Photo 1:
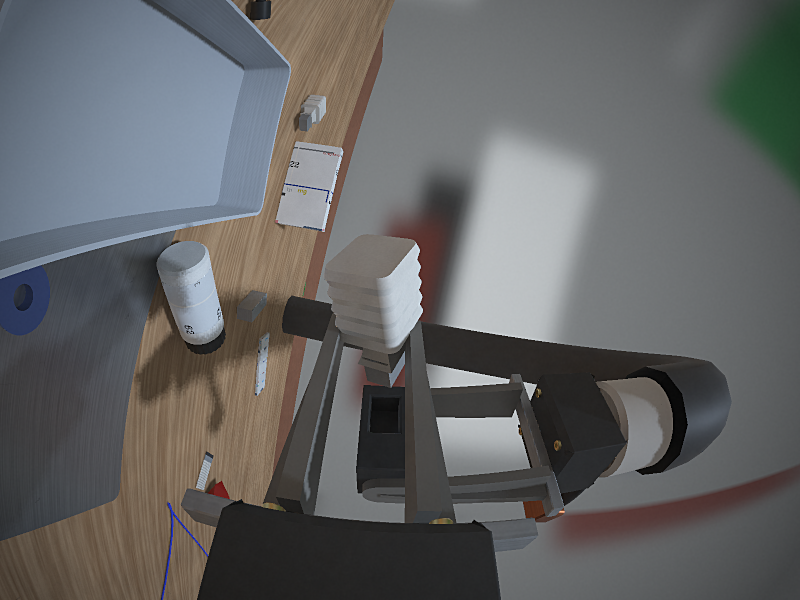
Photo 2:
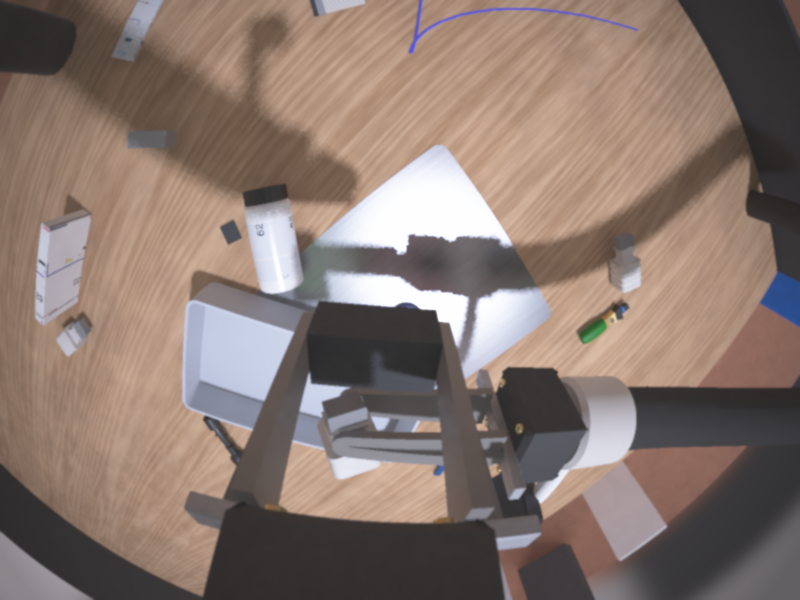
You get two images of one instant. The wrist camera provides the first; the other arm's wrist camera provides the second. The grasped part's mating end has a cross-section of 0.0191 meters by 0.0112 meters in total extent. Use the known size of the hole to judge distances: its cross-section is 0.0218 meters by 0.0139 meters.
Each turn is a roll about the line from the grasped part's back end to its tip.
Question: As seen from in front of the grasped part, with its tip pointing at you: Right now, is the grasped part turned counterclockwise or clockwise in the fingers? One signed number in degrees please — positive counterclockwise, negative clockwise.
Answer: +23
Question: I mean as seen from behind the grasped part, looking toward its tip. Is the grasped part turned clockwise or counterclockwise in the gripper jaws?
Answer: clockwise
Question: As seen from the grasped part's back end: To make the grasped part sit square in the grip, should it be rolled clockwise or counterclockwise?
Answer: counterclockwise
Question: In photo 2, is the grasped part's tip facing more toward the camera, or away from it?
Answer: toward
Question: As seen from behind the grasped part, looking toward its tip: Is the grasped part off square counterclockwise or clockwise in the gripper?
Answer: clockwise
